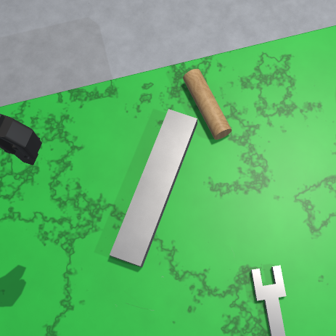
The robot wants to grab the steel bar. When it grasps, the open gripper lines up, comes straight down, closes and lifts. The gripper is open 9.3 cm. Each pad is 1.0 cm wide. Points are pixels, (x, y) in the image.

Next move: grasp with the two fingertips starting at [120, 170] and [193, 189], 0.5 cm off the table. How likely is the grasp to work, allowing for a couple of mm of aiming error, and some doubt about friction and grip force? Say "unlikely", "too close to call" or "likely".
likely
